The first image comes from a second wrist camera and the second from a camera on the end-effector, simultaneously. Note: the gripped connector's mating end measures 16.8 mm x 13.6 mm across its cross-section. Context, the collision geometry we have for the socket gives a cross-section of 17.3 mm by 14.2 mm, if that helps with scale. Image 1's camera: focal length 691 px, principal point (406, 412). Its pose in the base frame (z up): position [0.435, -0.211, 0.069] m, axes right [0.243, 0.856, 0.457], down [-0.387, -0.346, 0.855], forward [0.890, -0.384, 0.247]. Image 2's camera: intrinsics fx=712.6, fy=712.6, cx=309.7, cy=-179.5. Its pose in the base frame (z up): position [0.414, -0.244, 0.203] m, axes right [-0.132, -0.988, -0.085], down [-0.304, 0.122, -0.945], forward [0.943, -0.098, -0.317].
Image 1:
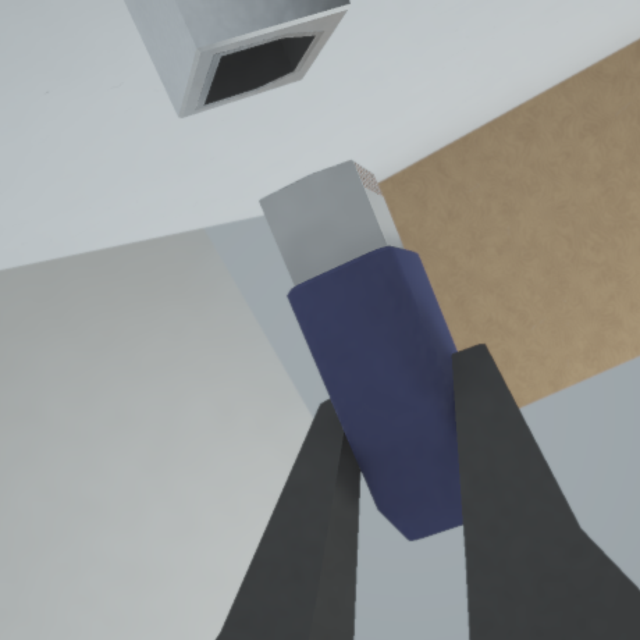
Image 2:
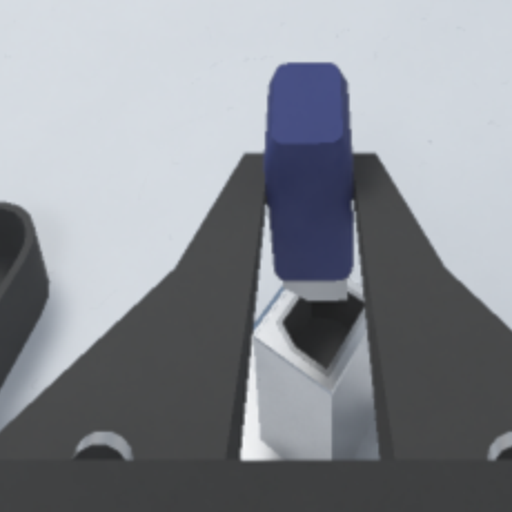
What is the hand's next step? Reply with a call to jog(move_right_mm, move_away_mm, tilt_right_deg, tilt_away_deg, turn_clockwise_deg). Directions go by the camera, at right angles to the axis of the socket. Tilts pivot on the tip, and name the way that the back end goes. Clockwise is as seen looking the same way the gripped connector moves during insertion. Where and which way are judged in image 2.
jog(1.3, -0.9, 1, 7, 34)
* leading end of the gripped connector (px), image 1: (321, 186)
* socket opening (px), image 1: (258, 68)
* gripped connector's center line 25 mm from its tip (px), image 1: (387, 347)
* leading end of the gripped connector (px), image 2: (314, 260)
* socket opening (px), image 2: (321, 317)
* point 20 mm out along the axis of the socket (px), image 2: (320, 256)
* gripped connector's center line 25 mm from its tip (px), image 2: (311, 189)
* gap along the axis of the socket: 17.4 mm
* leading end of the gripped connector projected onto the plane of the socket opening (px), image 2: (315, 314)
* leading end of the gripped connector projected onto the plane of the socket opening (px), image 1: (269, 64)
